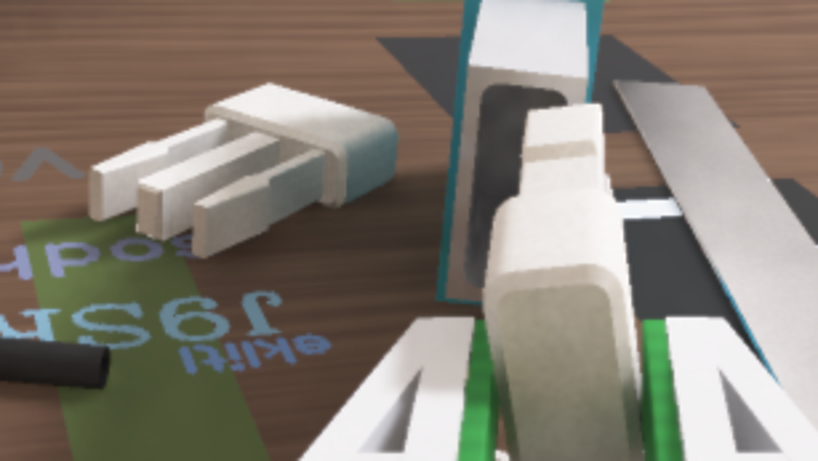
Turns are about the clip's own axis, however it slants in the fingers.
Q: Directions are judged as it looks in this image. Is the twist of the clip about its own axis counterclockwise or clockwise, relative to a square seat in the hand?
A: Counterclockwise
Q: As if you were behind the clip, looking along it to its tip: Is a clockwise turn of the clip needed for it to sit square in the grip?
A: Yes
